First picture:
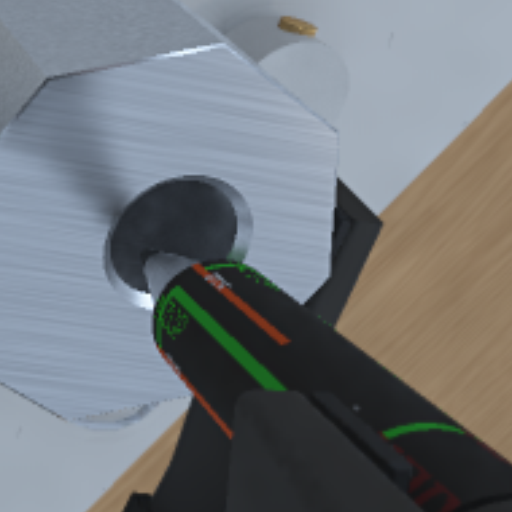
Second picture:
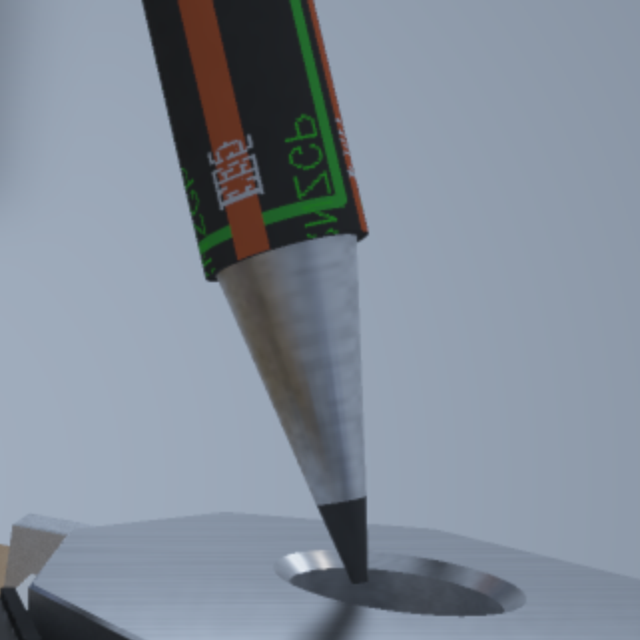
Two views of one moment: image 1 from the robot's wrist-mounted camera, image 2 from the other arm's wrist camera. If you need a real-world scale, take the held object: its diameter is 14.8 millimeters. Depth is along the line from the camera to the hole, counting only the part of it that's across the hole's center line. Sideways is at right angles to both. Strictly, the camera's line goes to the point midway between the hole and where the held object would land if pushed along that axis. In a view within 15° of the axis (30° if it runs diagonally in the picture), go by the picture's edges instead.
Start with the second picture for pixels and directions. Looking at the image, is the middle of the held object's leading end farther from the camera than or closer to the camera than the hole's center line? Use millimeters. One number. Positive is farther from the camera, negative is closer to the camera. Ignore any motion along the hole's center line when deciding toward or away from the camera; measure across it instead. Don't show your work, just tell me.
-4.0

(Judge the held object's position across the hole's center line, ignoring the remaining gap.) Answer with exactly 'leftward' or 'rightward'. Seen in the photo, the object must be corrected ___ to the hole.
rightward

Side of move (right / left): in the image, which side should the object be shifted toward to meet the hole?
Right

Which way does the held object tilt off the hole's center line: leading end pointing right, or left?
right

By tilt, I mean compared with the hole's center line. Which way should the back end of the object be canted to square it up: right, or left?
It should be canted right.

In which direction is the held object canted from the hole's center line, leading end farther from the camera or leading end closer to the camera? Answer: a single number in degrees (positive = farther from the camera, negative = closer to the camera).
-6

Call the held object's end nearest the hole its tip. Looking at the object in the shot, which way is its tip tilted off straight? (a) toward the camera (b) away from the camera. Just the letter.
a
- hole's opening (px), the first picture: (178, 244)
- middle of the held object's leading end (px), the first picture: (145, 253)
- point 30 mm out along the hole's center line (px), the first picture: (277, 367)
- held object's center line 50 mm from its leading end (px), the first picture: (269, 372)
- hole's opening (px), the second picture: (393, 579)
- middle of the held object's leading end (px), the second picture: (360, 582)
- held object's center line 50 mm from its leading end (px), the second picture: (243, 80)
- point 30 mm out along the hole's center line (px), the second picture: (429, 265)
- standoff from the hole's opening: 0.4 mm
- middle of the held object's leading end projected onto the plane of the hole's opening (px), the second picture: (359, 586)
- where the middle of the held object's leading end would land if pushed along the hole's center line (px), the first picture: (144, 252)
